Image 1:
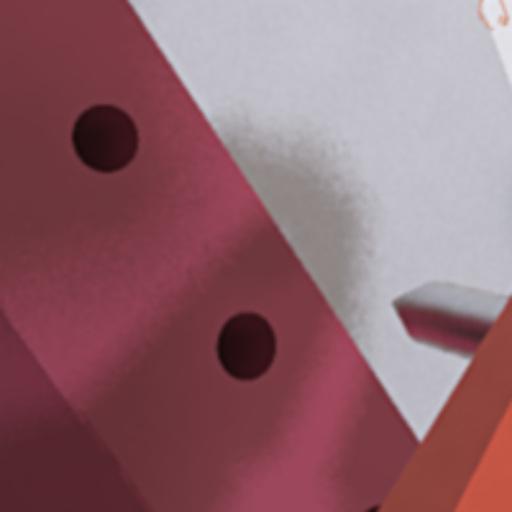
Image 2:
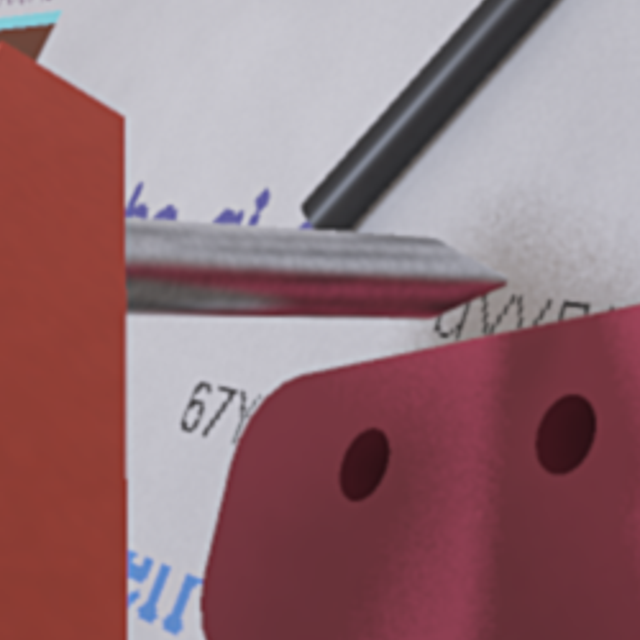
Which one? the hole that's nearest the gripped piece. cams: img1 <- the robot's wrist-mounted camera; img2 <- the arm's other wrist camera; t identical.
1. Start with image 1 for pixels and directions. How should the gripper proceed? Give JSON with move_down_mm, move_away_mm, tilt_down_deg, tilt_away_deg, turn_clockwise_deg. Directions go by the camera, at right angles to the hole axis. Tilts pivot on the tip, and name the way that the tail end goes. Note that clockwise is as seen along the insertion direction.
{"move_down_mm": 0.4, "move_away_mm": -6.2, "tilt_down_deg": -11, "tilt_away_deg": 19, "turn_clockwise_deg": 0}
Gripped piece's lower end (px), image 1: (396, 303)
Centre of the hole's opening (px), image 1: (247, 346)
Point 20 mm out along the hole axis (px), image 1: (421, 302)
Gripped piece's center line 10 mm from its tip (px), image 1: (451, 318)
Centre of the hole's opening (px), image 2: (565, 434)
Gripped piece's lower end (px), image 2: (503, 281)
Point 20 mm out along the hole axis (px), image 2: (346, 311)
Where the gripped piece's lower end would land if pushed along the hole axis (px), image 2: (602, 342)
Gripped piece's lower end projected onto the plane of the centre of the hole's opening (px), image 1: (314, 323)
